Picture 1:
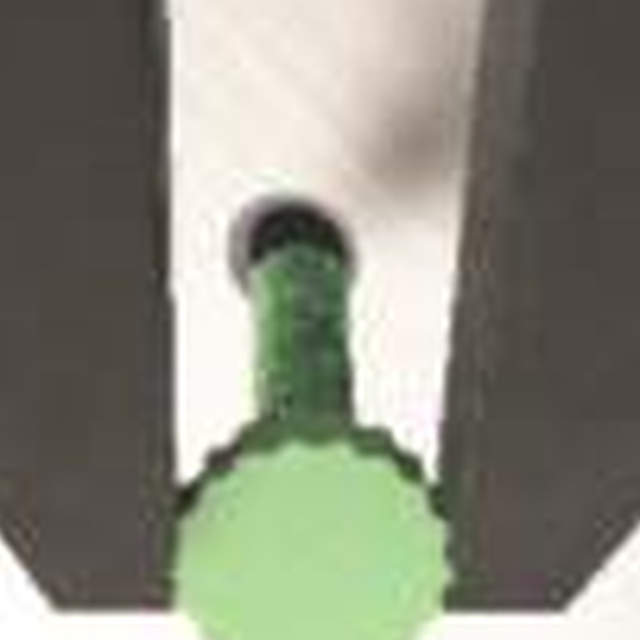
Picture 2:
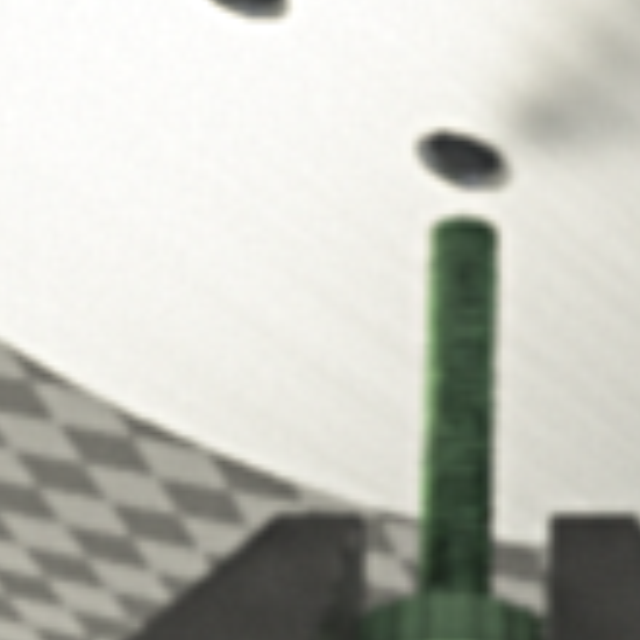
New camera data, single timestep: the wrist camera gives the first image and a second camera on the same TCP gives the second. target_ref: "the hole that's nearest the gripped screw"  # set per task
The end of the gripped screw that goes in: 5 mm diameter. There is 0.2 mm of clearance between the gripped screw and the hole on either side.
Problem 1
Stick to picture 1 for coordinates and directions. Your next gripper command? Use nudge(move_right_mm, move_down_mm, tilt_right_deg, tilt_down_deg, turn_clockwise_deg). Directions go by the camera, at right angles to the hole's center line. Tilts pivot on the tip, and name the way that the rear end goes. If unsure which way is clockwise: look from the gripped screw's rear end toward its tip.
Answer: nudge(-1.8, 0.4, -16, -2, 0)
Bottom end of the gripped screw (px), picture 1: (298, 288)
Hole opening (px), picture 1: (292, 257)
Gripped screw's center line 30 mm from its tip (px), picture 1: (310, 551)
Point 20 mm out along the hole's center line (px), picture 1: (182, 396)
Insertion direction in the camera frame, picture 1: [0.27, -0.41, 0.87]
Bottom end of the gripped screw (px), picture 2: (464, 230)
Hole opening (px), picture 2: (463, 161)
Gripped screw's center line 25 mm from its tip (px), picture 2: (455, 580)
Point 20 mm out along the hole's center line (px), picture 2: (371, 412)
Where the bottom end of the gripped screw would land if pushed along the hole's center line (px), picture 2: (488, 164)
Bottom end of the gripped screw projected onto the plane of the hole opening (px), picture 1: (326, 252)
